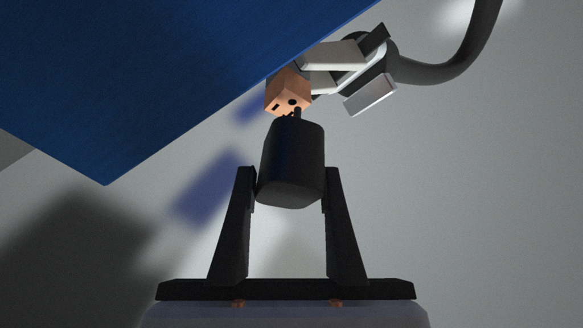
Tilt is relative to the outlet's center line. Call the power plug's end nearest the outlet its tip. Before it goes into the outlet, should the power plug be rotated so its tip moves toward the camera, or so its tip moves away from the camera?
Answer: It should be rotated so its tip moves toward the camera.

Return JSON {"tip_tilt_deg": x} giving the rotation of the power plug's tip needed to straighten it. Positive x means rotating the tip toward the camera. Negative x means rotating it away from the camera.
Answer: {"tip_tilt_deg": 4}

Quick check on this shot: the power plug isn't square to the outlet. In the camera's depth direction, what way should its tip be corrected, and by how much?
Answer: Toward the camera, 4°

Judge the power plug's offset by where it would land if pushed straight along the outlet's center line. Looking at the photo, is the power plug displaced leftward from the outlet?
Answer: No

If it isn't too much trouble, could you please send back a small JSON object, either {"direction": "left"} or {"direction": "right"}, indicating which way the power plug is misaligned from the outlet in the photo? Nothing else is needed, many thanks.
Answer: {"direction": "right"}

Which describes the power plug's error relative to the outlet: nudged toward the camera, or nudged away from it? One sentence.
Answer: It's nudged toward the camera.

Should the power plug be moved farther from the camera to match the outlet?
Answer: Yes

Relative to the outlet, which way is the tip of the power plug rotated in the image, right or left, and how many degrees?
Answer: Right, 4 degrees

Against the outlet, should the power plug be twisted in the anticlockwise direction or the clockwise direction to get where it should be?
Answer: clockwise

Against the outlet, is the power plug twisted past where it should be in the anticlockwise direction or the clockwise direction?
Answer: anticlockwise

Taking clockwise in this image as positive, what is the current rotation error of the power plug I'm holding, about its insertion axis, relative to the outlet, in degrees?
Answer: -17°
